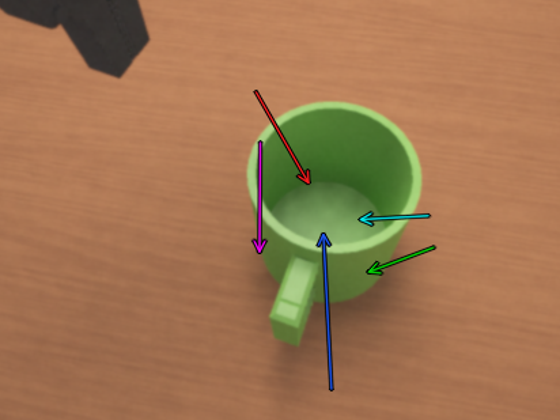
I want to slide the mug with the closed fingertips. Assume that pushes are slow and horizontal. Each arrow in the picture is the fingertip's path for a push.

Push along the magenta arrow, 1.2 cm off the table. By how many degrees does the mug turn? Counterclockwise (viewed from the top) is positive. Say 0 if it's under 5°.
42
